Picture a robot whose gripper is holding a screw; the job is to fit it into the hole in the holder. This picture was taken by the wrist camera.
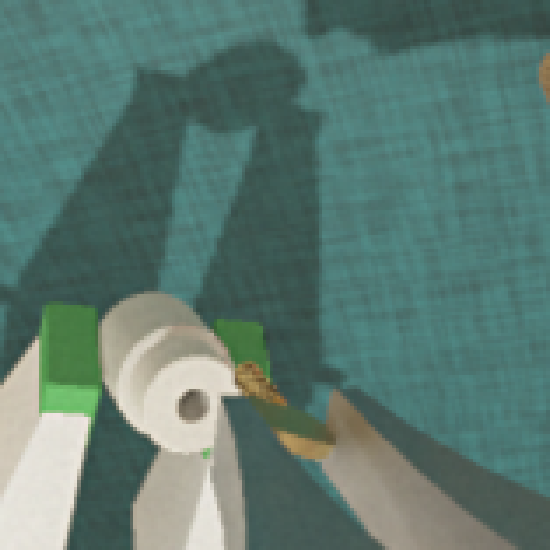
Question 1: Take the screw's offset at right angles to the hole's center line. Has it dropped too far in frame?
No

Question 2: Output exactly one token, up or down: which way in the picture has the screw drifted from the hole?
up

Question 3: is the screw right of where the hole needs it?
yes

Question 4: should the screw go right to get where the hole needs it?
no

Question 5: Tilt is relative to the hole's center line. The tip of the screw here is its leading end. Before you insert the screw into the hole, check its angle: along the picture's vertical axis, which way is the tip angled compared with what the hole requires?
Up

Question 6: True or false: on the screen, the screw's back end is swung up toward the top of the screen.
False

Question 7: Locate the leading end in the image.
(245, 375)

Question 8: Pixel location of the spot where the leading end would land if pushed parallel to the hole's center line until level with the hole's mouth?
(224, 352)

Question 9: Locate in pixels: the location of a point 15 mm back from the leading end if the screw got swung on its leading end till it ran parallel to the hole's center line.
(288, 422)
